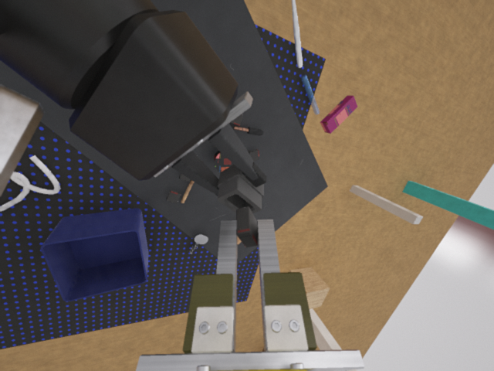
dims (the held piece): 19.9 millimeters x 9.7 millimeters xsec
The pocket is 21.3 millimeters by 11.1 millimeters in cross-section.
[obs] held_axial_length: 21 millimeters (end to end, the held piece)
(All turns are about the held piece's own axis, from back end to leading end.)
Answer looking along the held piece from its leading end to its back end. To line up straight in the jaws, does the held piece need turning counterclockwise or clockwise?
counterclockwise
